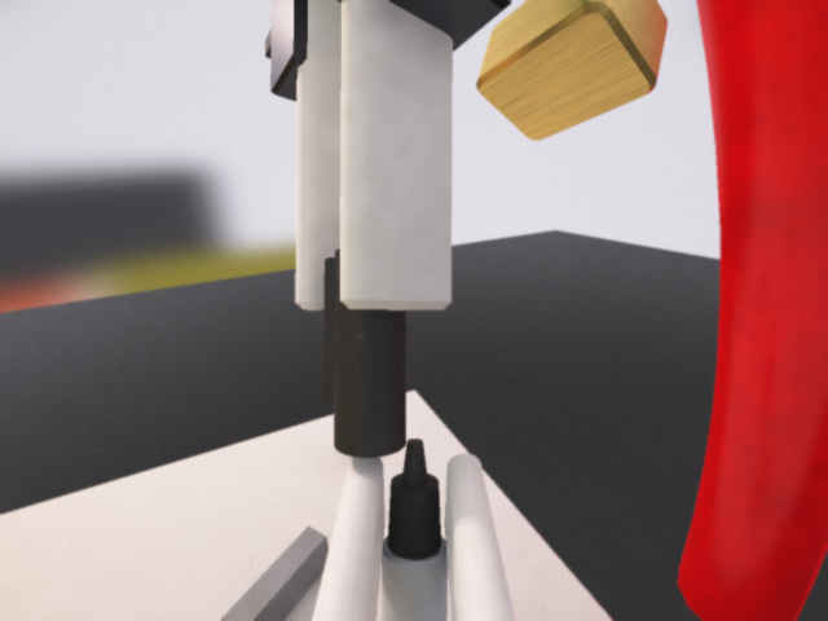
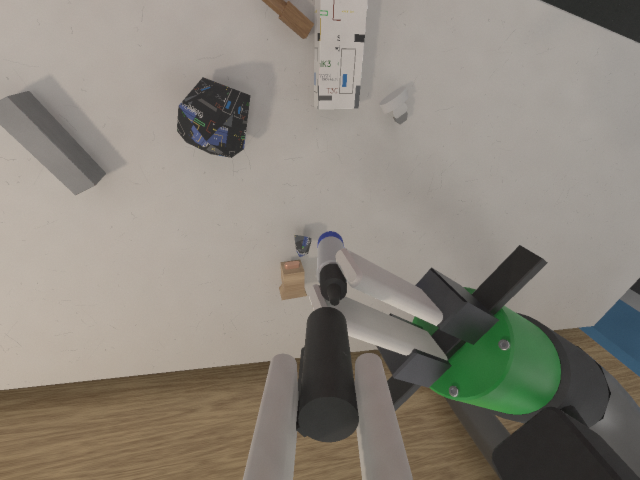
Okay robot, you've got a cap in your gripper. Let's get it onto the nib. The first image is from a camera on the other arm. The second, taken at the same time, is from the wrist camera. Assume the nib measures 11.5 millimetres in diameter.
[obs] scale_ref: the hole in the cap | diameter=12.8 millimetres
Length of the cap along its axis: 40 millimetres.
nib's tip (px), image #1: x=415, y=441
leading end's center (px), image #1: x=370, y=444
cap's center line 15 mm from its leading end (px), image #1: x=370, y=371
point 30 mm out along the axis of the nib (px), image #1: x=415, y=300
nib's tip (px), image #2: x=334, y=301
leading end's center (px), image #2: x=326, y=323
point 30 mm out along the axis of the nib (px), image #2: x=339, y=360
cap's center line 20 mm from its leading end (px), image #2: x=327, y=362
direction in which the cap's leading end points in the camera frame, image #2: [0.01, -0.32, 0.95]
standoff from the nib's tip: 0 mm
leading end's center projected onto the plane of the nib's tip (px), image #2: x=326, y=323
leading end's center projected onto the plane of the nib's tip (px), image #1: x=370, y=445
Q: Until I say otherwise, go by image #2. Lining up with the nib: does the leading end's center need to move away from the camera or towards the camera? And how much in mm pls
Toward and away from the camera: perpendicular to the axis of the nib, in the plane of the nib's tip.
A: 9 mm towards
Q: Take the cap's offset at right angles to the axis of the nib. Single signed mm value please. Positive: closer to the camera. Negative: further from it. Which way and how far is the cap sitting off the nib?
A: -9
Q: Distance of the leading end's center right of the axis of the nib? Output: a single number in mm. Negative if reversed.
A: -3
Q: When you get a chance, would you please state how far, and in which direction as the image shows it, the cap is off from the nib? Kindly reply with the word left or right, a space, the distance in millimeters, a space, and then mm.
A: left 3 mm
